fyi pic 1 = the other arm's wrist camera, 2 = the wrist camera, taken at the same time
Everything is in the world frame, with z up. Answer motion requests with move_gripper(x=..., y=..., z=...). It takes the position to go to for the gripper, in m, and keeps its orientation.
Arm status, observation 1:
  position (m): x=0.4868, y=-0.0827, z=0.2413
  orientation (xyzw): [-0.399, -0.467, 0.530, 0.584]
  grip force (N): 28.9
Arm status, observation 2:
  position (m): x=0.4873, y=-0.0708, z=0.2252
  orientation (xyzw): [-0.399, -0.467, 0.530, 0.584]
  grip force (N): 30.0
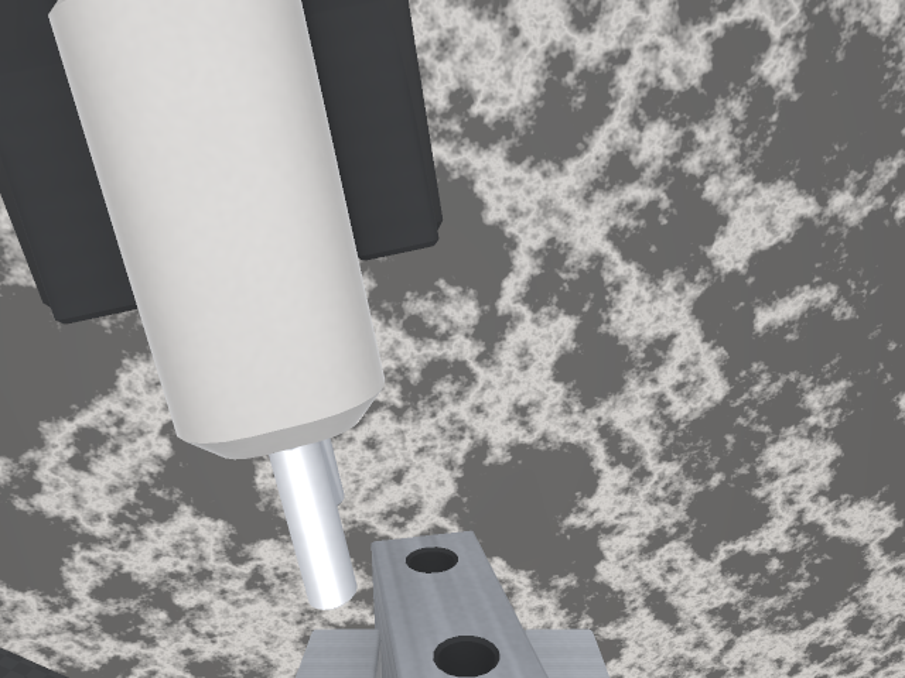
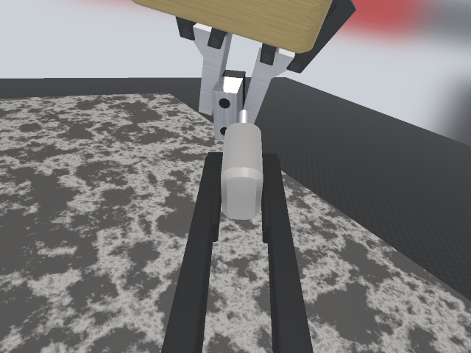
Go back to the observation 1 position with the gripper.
move_gripper(x=0.4868, y=-0.0827, z=0.2413)
